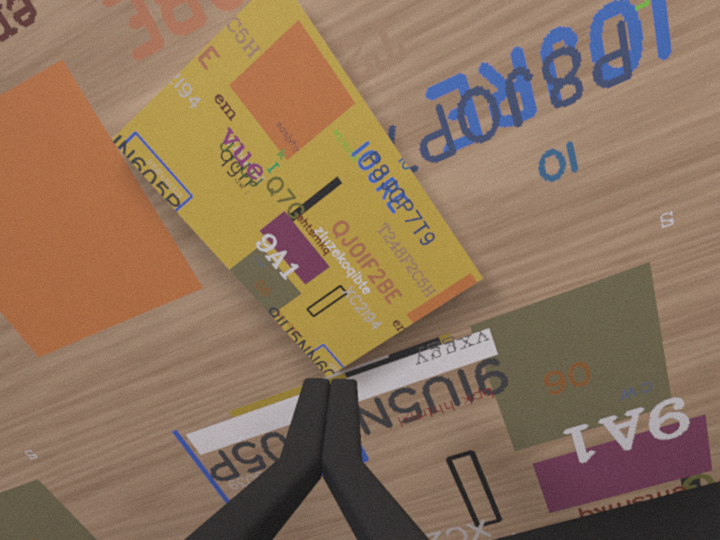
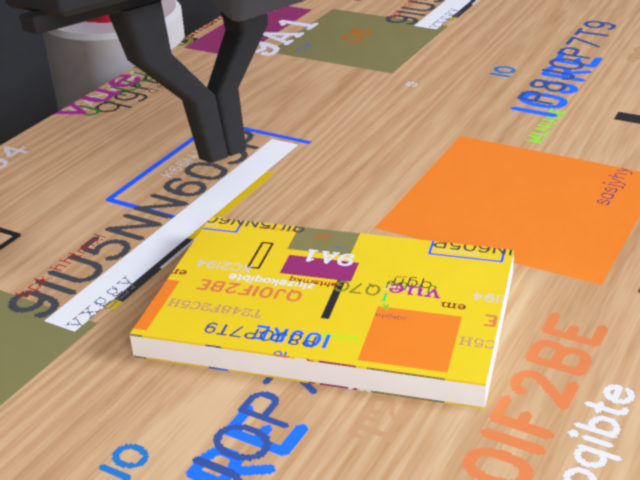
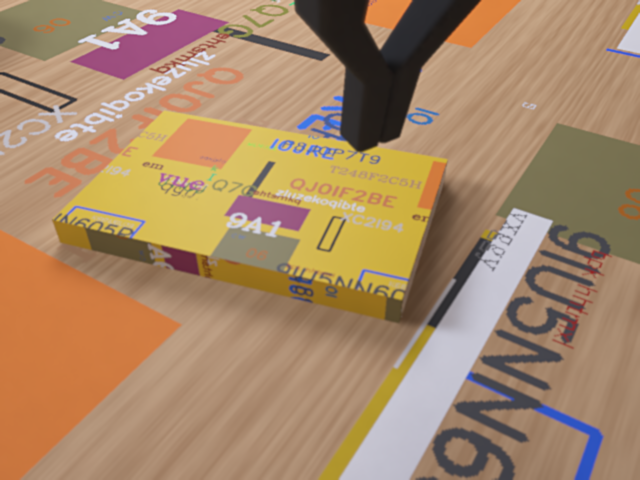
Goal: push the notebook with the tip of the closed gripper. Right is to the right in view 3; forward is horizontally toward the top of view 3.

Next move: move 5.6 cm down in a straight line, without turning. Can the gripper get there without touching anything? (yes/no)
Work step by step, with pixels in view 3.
Path of the gripper's tip: (370, 134) to (363, 267)
Height above the table: 5.6 cm to 0.0 cm
After 4.4 cm, a finger hits the notebook at (389, 245).
Answer: no
